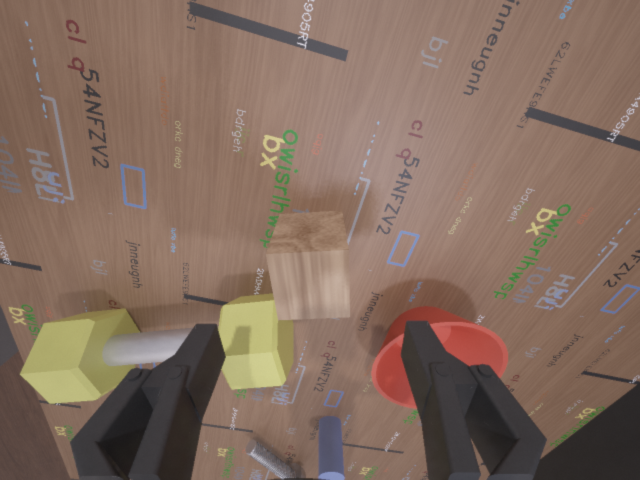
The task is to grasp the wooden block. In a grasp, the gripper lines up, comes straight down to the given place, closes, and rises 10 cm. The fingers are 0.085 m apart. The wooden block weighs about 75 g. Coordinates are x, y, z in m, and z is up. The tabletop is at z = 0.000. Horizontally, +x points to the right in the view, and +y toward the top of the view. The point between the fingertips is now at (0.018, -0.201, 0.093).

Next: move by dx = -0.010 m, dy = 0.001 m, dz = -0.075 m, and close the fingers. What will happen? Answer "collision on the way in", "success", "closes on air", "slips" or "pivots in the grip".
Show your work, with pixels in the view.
Open fingertips: (242, 255) and (361, 253)
Their height above the table: 0.018 m
Way in: clear.
The fingers overlap it by 0.038 m from their tips.
Width at the pads: 0.046 m
Once gripped, the pads press on it head-on.
Weight: about 75 g
Center of mass: (312, 261), 0.001 m horizontally from the middle of where it's gripped
The pads can hold that.
Answer: success

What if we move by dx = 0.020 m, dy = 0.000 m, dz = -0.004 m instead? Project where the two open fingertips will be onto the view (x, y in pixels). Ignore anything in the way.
(265, 334) and (442, 332)

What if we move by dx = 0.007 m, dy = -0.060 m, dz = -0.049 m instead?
(267, 345) and (383, 343)

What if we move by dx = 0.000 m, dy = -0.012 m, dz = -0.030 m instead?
(241, 313) and (386, 311)
